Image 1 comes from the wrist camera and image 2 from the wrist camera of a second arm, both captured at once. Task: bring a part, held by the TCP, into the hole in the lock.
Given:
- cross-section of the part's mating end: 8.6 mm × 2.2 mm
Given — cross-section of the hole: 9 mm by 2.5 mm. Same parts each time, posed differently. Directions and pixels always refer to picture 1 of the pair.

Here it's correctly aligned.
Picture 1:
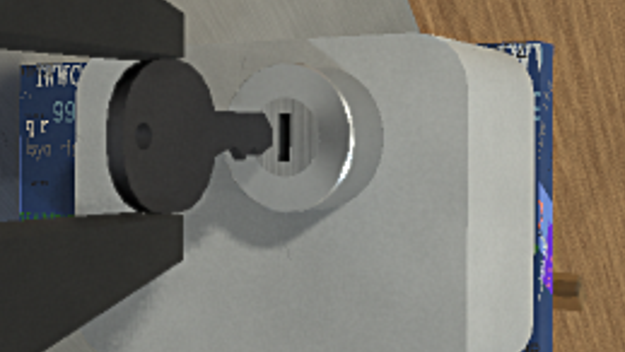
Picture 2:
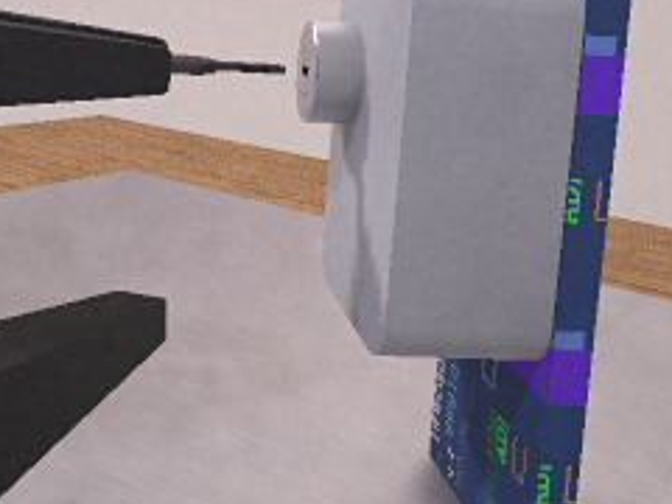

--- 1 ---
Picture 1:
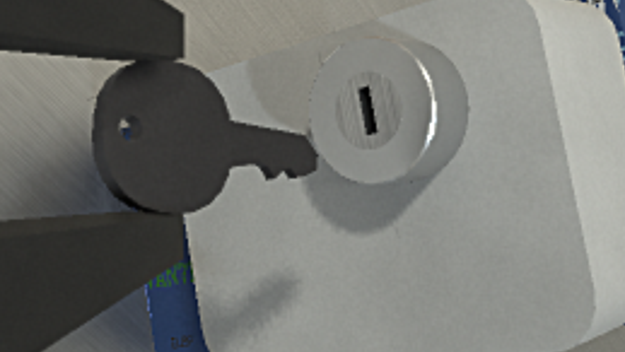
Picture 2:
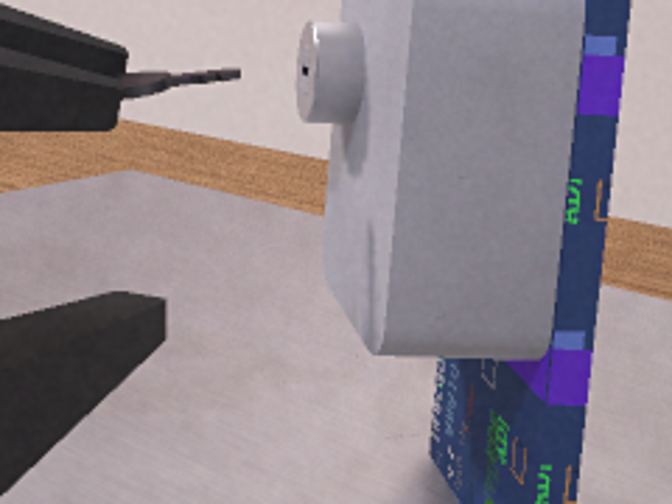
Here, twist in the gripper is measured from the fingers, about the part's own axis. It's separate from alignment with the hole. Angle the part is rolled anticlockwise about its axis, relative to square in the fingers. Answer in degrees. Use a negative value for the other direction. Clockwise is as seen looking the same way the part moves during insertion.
9

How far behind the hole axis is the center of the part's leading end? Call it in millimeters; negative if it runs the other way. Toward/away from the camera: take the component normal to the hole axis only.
-0.7

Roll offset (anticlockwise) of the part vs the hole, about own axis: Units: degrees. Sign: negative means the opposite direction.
-3

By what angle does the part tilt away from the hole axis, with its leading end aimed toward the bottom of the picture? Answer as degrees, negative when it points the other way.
10

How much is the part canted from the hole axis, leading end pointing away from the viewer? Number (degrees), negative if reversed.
-13
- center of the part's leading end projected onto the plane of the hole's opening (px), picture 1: [372, 158]

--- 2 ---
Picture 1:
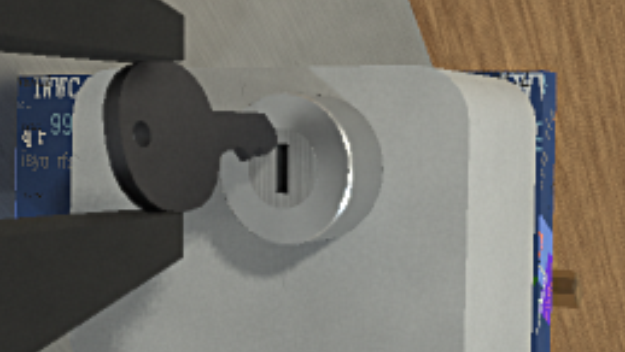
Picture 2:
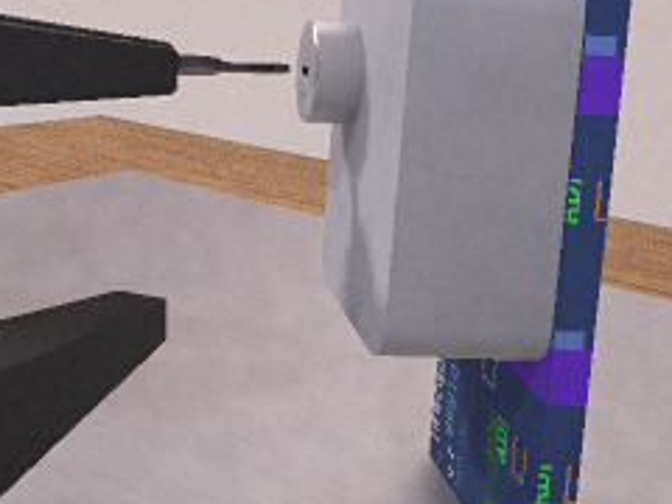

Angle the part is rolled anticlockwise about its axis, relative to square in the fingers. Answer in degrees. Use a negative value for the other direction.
11

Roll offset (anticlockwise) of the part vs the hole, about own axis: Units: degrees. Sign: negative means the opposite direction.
12

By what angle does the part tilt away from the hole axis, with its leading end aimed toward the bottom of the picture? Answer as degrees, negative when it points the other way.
0

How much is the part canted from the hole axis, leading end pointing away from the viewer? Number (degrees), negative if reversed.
-2
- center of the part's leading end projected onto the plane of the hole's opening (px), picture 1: [282, 138]

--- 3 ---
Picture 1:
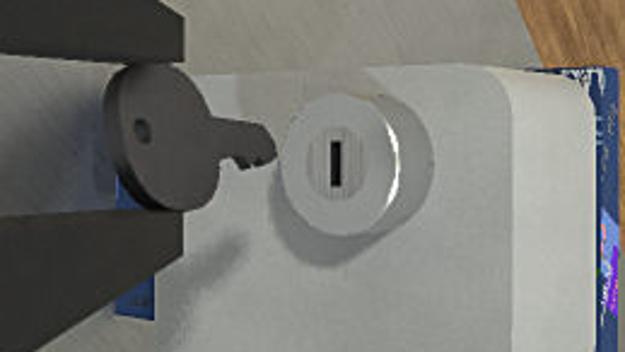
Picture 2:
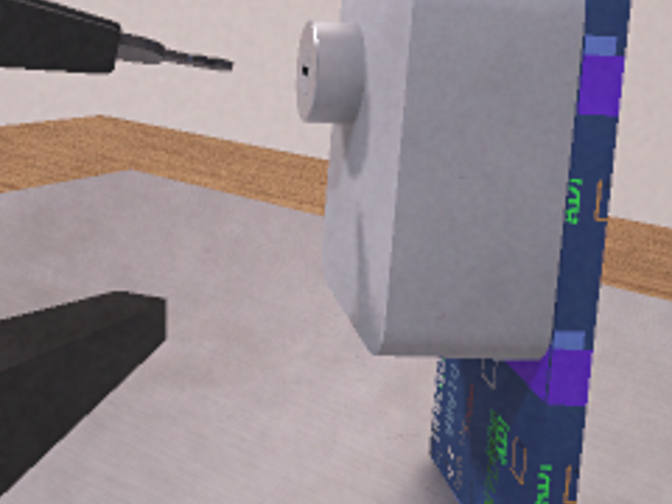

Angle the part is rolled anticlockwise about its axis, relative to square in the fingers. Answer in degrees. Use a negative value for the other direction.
16

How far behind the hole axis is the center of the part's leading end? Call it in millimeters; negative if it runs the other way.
0.1

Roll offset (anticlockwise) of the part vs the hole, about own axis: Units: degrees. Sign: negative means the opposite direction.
16

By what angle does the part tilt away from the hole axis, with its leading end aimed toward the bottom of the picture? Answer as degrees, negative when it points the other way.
4

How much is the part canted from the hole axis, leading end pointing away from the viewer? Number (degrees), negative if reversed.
7
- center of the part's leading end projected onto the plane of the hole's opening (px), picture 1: [335, 149]

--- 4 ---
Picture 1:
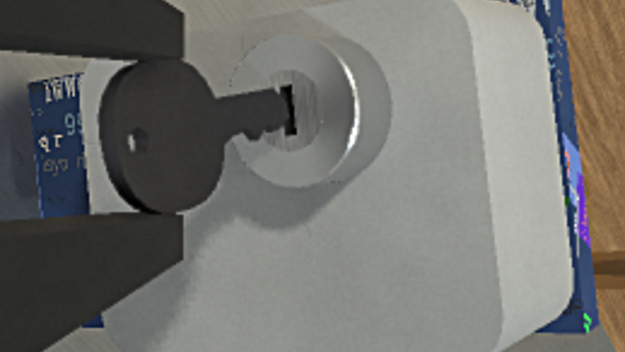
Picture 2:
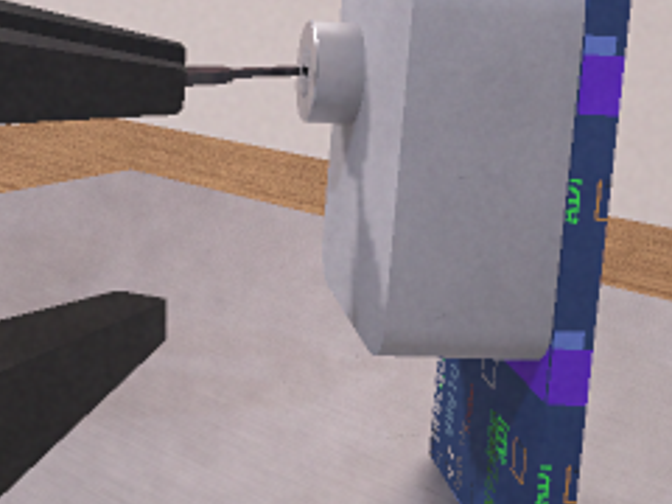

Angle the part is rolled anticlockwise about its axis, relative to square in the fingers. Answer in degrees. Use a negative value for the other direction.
7

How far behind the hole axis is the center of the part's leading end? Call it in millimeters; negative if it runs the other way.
0.0

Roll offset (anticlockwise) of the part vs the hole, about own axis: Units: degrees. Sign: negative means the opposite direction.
1

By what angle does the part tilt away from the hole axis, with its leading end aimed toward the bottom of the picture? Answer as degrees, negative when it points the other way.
-6

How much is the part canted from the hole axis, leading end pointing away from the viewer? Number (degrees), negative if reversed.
-5
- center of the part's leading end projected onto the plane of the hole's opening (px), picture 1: [288, 110]

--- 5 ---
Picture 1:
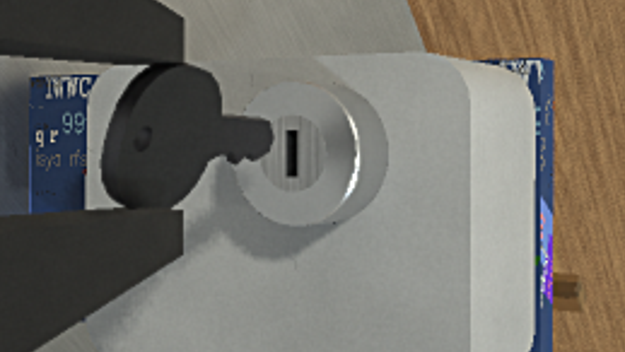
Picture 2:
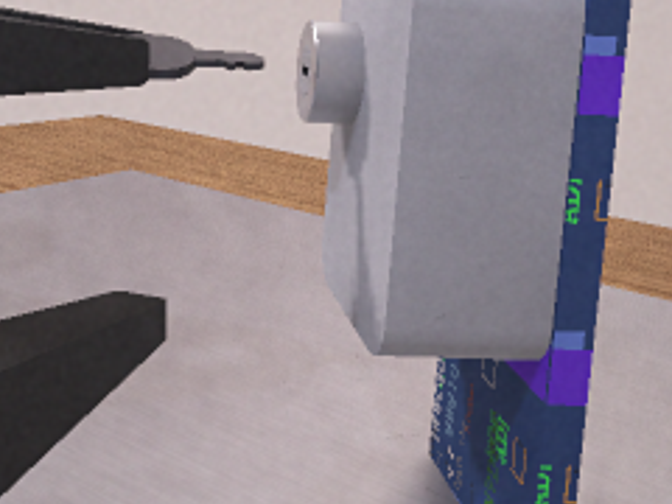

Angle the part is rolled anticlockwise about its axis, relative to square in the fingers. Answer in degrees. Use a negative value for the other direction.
-19

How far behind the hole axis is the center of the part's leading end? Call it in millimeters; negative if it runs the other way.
-1.3

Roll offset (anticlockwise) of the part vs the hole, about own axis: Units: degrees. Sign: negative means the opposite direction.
-19

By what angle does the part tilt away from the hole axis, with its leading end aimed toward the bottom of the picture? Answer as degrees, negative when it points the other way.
2

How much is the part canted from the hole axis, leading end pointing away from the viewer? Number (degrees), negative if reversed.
0
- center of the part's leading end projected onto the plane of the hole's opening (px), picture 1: [298, 142]
